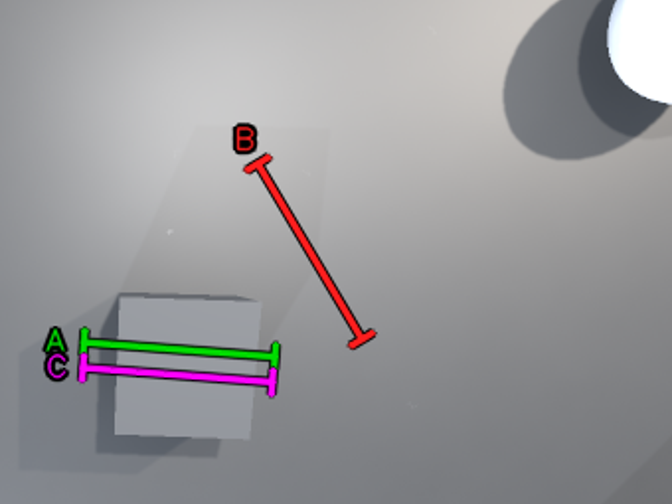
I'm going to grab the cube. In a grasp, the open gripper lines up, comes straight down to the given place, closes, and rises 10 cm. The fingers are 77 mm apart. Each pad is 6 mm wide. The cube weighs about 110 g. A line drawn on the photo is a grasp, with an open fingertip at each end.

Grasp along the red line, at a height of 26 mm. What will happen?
The fingers miss it, and close on air.
